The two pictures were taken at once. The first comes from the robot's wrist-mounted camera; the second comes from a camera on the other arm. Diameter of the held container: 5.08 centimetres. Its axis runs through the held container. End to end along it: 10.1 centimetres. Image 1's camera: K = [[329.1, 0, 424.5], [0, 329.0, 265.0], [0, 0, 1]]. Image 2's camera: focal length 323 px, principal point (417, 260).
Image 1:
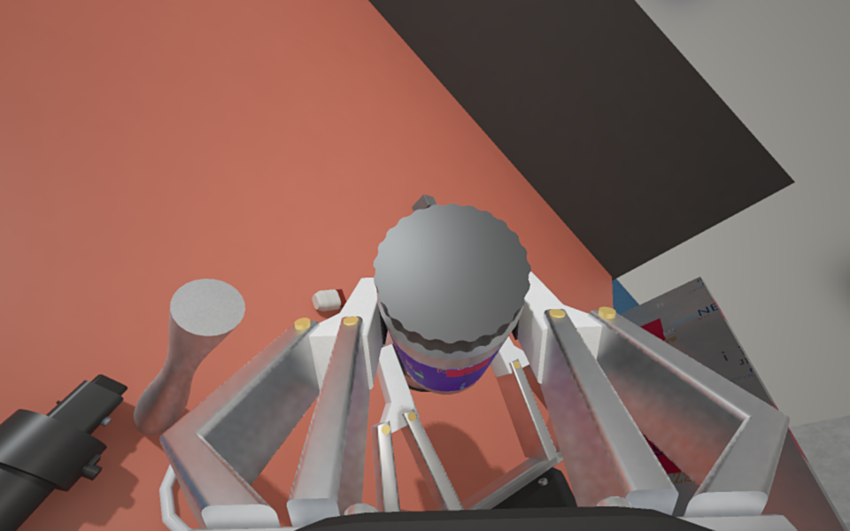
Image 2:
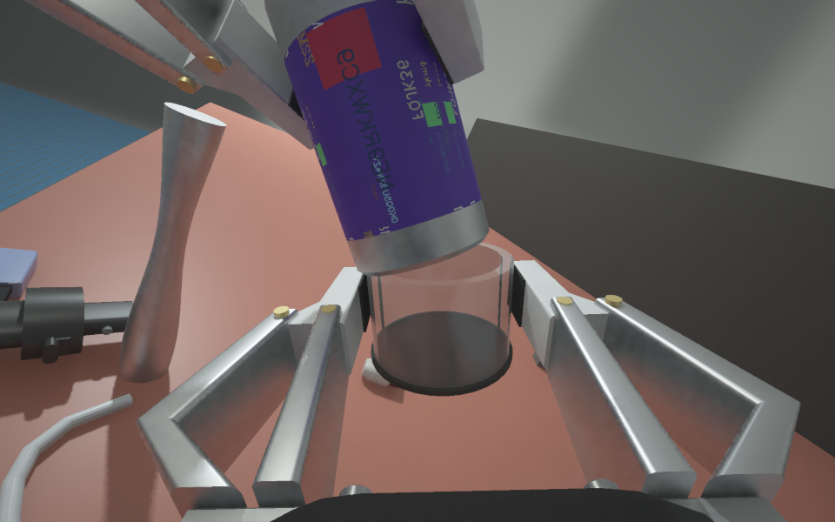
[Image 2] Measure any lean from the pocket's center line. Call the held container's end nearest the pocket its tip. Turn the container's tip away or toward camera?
away
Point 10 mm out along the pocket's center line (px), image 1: (445, 321)
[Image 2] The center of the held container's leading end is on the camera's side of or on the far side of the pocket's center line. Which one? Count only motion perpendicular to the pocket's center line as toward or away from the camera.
Camera's side
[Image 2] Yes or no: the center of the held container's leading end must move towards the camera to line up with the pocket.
No
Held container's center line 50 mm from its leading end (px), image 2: (382, 115)
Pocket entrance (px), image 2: (438, 257)
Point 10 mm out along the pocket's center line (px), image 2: (438, 234)
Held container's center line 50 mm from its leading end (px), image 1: (447, 319)
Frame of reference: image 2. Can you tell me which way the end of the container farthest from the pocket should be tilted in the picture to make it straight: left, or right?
Right
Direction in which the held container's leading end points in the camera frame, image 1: [0.03, 0.47, 0.88]
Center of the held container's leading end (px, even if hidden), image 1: (444, 348)
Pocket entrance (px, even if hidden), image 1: (440, 326)
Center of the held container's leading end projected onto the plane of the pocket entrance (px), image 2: (424, 269)
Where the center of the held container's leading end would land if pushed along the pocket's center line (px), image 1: (441, 351)
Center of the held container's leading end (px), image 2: (423, 252)
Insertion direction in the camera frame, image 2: [0.04, 0.95, 0.31]
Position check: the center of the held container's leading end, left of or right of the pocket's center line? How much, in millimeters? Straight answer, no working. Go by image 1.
Right, 0.1 mm
